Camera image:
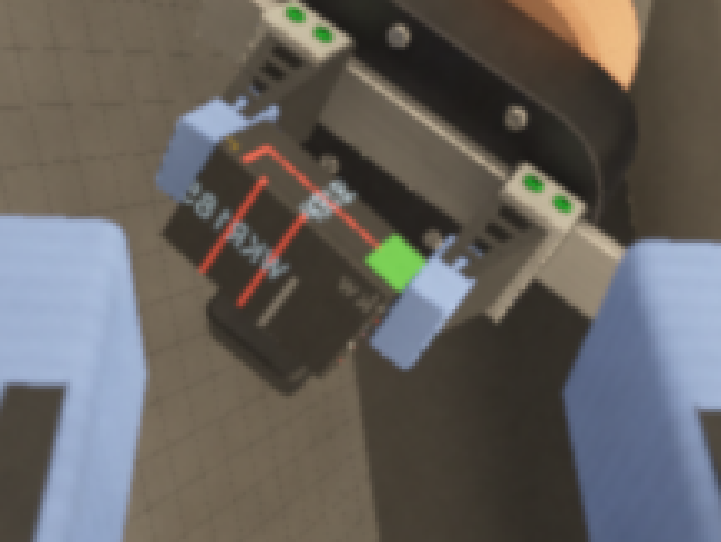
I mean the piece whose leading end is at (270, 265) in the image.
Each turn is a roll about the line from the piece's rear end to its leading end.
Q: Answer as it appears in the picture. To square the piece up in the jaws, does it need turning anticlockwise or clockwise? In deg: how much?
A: 5.8 deg anticlockwise
